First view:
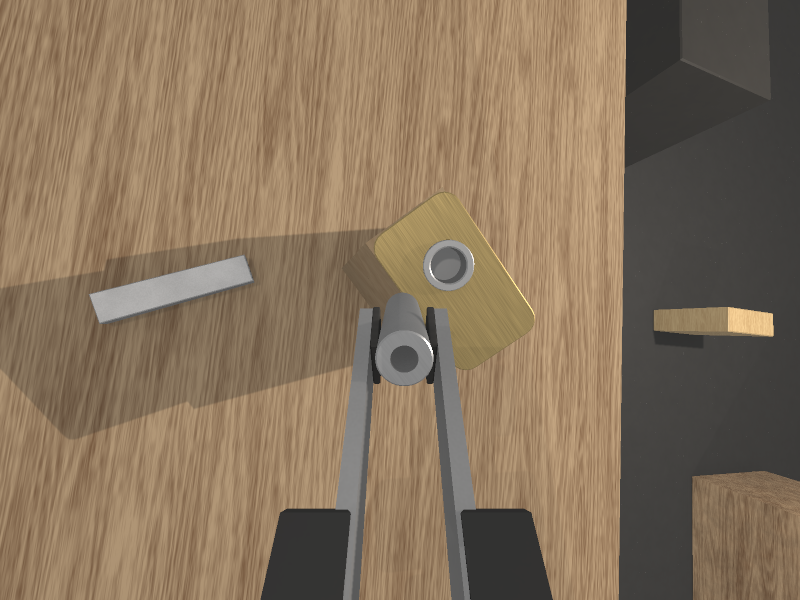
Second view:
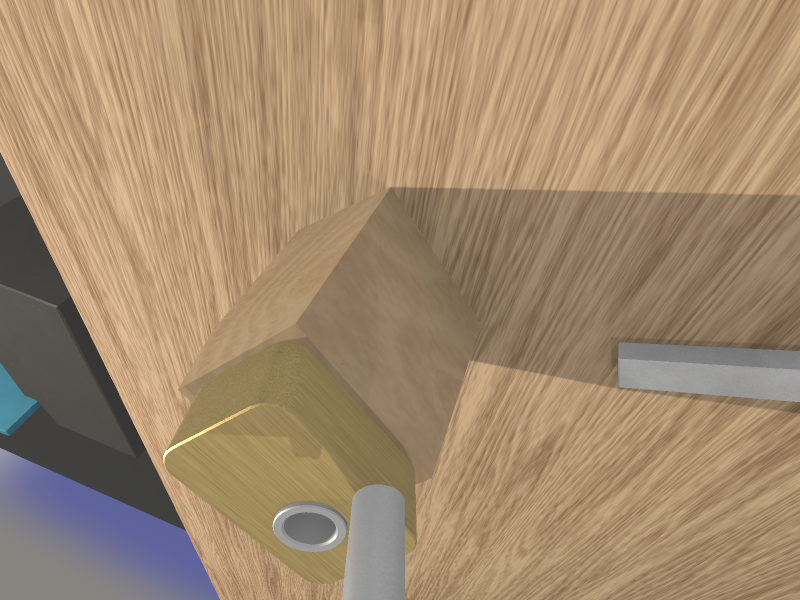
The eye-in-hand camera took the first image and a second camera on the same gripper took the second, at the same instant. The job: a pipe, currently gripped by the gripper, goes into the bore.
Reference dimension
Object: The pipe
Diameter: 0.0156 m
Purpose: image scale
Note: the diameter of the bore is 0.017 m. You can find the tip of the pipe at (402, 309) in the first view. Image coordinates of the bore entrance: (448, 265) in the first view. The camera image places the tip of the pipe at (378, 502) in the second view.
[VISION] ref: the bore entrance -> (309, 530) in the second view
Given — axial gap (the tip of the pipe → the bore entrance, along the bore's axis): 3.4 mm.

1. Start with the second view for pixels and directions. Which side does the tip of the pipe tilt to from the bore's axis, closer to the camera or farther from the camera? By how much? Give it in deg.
0 deg
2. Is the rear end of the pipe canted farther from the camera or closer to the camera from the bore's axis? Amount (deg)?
0 deg
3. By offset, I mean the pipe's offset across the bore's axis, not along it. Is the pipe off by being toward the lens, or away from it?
Toward the lens, 21.7 mm.
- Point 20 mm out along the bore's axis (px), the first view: (455, 268)
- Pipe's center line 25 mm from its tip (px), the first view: (402, 320)
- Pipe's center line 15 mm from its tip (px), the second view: (376, 549)
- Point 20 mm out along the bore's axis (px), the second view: (298, 593)
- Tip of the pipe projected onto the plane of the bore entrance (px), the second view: (379, 492)
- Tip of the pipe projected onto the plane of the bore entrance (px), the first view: (402, 307)
